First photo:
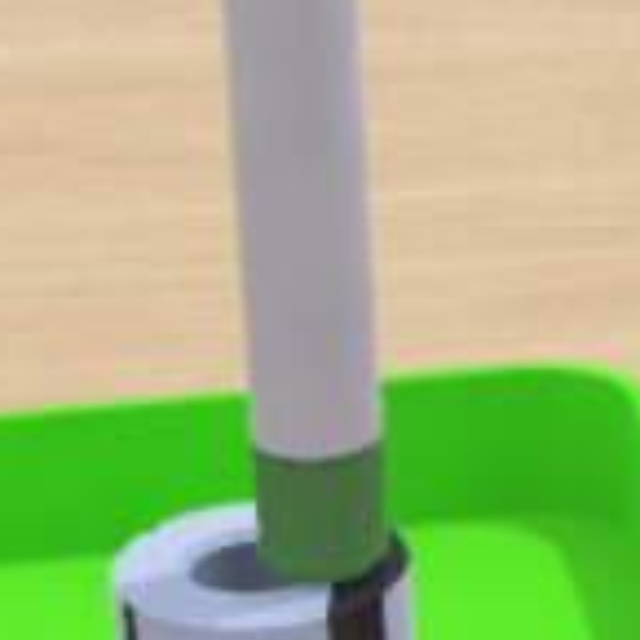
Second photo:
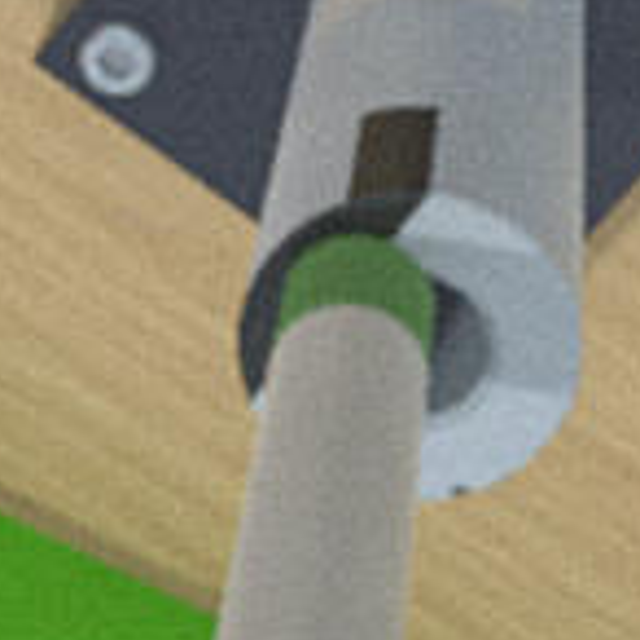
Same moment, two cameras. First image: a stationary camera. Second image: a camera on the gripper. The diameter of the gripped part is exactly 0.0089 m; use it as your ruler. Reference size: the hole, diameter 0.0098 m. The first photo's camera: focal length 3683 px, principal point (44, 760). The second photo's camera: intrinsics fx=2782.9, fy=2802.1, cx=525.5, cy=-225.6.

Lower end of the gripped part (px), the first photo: (324, 561)
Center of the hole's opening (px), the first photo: (259, 559)
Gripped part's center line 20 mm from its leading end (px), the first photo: (307, 289)
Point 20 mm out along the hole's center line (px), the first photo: (238, 286)
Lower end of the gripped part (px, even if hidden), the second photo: (359, 295)
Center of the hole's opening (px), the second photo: (409, 353)
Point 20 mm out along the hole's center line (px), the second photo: (387, 542)
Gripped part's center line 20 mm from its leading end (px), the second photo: (334, 474)
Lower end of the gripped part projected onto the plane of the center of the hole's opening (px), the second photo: (360, 294)
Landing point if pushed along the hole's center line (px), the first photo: (324, 564)
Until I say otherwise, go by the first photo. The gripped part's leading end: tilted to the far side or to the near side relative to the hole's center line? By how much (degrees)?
Far side, 1 degree
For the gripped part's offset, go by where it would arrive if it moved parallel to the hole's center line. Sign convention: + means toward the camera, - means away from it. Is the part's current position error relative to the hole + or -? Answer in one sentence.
The error is +.
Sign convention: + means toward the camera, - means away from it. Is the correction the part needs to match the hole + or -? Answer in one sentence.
The correction is -.
